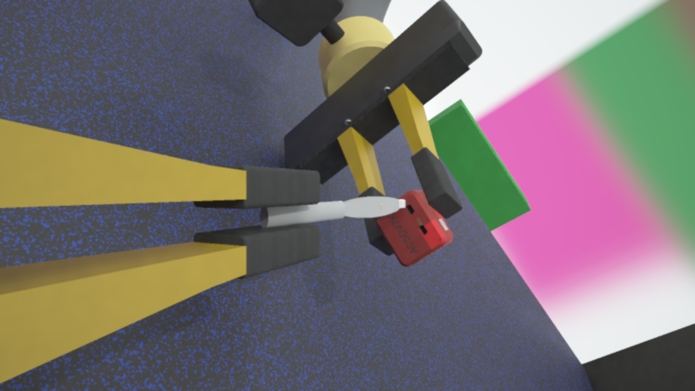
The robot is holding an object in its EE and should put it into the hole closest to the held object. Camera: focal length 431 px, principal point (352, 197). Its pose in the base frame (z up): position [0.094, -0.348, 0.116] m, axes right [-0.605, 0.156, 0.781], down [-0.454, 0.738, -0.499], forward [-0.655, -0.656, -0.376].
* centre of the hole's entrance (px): (410, 209)
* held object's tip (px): (403, 203)
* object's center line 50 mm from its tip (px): (343, 209)
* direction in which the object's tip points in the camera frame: [0.55, -0.03, 0.83]
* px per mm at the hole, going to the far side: 2.0
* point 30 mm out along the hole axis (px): (388, 212)
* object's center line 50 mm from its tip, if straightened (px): (359, 208)
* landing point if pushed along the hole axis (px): (406, 203)
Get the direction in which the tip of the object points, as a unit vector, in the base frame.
[-0.86, -0.48, 0.14]
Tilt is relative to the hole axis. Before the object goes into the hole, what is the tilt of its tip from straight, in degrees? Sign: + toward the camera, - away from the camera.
+8°
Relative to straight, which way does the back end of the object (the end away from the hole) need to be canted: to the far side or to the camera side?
Camera side
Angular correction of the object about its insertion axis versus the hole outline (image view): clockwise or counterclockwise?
counterclockwise
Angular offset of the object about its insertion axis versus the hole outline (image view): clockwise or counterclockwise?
clockwise
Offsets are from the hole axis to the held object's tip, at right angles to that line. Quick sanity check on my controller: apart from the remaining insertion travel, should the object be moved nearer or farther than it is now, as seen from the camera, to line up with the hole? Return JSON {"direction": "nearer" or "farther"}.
{"direction": "nearer"}
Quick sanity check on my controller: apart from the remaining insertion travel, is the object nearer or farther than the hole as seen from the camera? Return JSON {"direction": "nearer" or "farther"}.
{"direction": "farther"}
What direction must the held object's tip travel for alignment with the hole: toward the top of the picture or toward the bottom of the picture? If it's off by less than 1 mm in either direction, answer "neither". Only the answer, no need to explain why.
down
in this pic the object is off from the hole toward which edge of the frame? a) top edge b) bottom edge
a
